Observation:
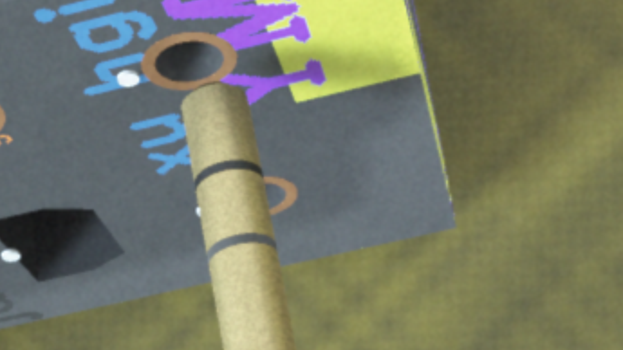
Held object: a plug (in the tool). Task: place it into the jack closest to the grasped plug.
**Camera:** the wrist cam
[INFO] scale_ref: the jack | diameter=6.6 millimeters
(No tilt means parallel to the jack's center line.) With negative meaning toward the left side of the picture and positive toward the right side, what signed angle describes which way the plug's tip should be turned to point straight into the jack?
+2°

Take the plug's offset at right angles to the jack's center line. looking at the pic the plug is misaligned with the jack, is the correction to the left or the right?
to the left

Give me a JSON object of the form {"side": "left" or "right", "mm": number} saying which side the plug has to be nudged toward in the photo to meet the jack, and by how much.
{"side": "left", "mm": 1.8}
